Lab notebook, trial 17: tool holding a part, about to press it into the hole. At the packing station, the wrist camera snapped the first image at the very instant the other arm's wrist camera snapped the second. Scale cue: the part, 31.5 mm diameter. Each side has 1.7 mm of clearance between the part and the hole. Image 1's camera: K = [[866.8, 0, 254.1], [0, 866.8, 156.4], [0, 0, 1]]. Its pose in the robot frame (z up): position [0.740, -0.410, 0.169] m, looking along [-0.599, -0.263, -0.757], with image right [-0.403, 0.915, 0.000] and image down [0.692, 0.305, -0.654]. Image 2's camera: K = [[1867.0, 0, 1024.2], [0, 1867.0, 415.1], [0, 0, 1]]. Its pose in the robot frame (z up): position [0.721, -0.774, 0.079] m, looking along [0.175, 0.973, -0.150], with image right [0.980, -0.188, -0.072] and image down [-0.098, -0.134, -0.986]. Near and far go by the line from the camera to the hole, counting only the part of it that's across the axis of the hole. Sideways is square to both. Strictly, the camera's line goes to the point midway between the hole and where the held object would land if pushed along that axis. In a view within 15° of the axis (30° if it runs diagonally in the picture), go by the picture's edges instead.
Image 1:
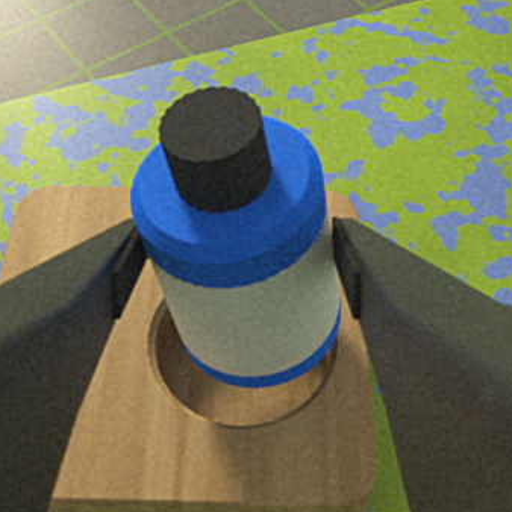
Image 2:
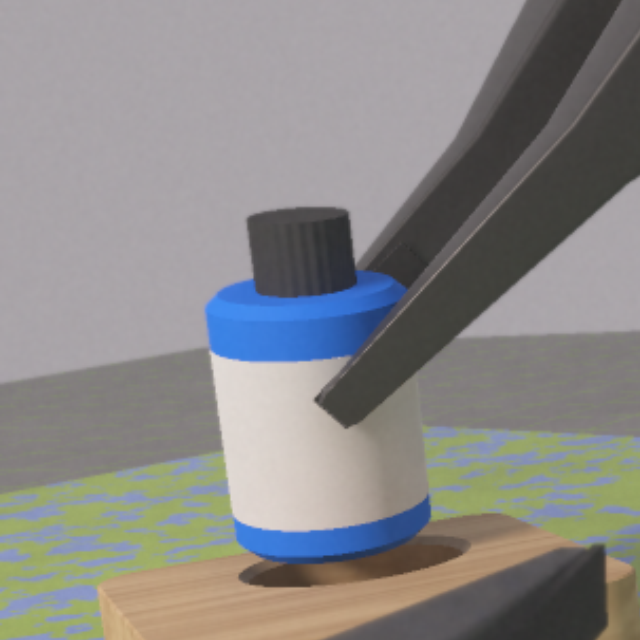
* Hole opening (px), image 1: (242, 338)
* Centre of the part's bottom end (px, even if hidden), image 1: (261, 319)
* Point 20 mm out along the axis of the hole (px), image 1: (241, 283)
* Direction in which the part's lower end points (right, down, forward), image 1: [0.15, 0.67, 0.73]
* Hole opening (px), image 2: (356, 559)
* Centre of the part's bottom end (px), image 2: (336, 535)
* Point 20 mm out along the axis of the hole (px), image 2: (342, 444)
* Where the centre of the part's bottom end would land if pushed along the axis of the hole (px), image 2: (339, 558)
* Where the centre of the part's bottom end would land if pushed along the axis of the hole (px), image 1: (261, 329)

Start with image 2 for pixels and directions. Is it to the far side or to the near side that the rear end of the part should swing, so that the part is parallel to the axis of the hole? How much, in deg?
8.5 deg to the far side

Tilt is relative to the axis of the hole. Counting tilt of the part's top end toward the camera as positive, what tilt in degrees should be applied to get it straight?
-8.5°

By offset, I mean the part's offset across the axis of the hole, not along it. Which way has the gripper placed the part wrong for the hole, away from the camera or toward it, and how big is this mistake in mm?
Away from the camera, 3 mm.
